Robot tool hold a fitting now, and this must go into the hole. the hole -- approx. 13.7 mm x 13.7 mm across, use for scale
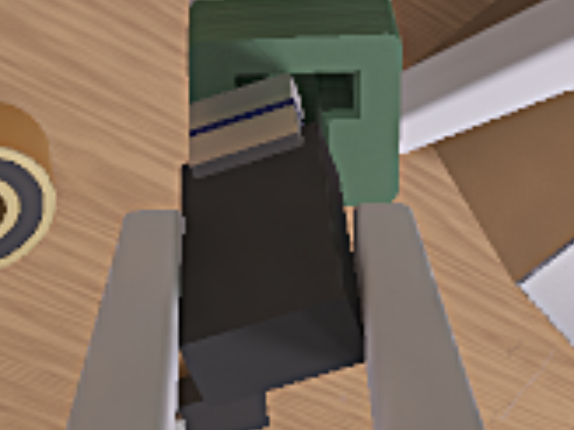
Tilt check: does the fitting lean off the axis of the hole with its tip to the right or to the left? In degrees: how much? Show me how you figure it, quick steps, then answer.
Tip at [256, 125]
30 mm back along its center line: [274, 339]
If it were straight, that would be at [266, 339]
The difference has a component of 7.5 px to the right
At about 10.89 px/mm, that's 7.5 / 10.89 = 0.7 mm
Its back end leans asin(0.7 / 30) = 1° that way, so its tip points to the left
Answer: 1° left
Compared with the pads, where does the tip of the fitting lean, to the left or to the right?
left
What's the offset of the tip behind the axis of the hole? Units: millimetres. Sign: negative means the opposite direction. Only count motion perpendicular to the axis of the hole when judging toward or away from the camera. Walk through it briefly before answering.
Tip at [256, 125], hole at [295, 125]
Gap along the axis ≈ 0.5 mm
Pushed straight in, it lands at [256, 122]
Its miss has a component of 6.3 px toward the viewer
Scale that way ≈ 7.01 px/mm
Offset = 6.3 / 7.01 = 0.9 mm
Answer: -0.9
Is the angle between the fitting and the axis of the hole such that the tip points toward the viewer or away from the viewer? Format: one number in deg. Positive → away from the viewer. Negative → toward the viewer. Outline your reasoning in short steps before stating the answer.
Tip at [256, 125]
30 mm back along its center line: [274, 339]
If it were straight, that would be at [266, 339]
The difference has a component of 0.8 px away from the viewer
At about 8.14 px/mm, that's 0.8 / 8.14 = 0.1 mm
Its back end leans asin(0.1 / 30) = 0° that way
Answer: 0
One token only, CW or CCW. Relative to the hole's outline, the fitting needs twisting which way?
CW
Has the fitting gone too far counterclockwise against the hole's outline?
Yes
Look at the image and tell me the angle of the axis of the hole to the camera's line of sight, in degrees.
39
